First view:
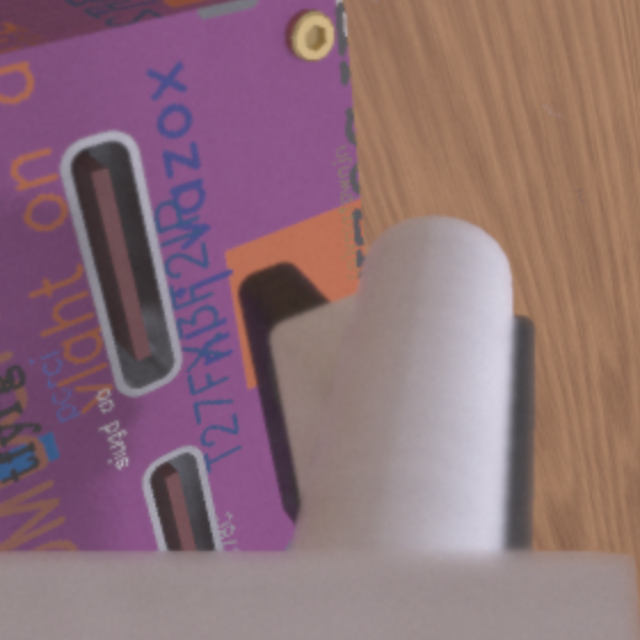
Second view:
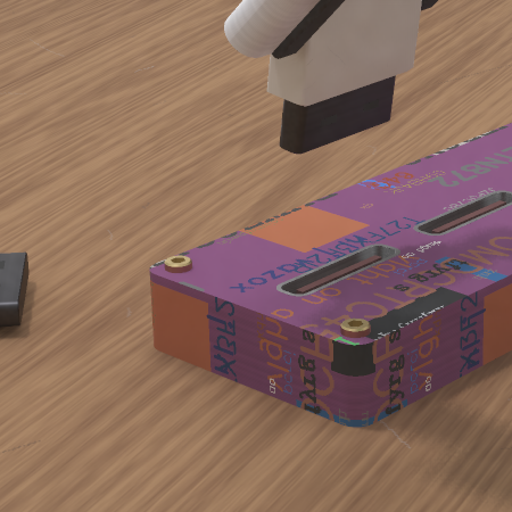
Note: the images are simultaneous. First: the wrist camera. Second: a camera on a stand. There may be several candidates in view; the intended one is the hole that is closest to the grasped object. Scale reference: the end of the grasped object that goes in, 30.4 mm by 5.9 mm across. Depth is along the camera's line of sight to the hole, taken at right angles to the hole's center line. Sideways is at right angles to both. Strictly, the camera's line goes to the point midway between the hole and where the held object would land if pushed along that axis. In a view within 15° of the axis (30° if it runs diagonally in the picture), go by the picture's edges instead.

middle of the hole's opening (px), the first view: (126, 272)
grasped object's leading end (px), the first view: (289, 396)
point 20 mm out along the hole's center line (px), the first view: (222, 352)
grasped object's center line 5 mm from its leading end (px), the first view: (313, 425)
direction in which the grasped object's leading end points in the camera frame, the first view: [-0.61, -0.49, 0.63]
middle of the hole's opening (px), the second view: (339, 269)
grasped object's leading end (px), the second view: (336, 132)
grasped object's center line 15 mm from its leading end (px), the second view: (343, 63)
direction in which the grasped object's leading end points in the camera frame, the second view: [-0.11, 0.89, 0.45]
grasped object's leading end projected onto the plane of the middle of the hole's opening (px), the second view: (337, 265)
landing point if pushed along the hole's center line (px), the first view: (142, 276)

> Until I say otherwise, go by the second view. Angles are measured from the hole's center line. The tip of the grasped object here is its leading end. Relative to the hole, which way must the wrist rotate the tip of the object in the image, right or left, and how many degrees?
Right, 7 degrees

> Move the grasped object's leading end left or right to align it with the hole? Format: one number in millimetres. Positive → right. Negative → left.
0.4

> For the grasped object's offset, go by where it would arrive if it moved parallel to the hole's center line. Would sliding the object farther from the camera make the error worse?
Yes

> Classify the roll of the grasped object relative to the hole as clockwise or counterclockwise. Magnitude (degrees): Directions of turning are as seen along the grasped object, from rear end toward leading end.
3° counterclockwise

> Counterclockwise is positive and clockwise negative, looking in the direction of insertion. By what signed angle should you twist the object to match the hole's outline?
-3°

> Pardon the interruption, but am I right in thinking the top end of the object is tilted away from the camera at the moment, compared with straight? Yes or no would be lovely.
No

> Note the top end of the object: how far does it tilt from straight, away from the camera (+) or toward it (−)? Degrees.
-4°
